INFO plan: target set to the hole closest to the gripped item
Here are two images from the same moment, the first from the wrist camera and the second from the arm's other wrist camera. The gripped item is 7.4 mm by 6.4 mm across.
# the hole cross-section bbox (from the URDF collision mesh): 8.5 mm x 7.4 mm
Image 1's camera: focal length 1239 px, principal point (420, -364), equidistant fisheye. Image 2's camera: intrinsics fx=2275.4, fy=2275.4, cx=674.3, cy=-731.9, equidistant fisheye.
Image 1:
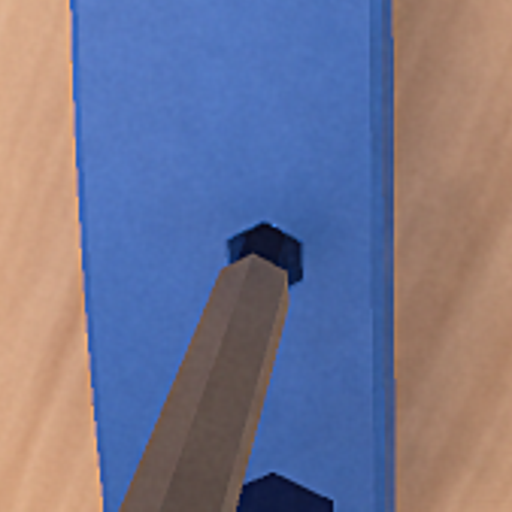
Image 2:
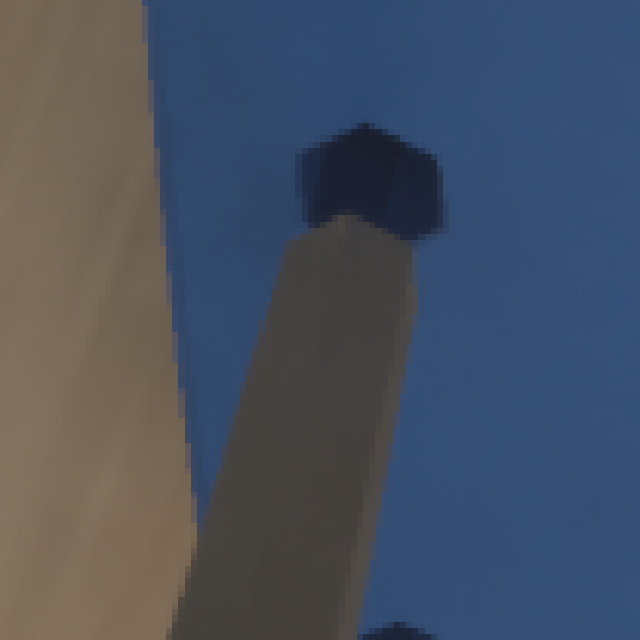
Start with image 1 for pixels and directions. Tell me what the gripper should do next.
It's lined up and straight, so push it straight in.
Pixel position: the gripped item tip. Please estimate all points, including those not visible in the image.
(254, 288)
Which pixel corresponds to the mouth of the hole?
(265, 260)
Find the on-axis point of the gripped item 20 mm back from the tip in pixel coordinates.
(223, 382)
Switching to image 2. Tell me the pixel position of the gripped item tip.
(352, 274)
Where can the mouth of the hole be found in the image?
(370, 194)
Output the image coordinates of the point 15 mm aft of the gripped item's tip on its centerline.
(311, 444)
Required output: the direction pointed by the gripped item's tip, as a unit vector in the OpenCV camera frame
[0.00, -0.11, 0.99]
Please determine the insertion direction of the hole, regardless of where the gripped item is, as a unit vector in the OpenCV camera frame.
[0.00, -0.11, 0.99]
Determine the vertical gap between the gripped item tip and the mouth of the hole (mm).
7.9
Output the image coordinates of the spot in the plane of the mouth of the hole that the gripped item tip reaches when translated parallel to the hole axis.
(371, 199)
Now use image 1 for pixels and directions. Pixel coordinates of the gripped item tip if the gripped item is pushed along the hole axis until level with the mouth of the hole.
(264, 257)
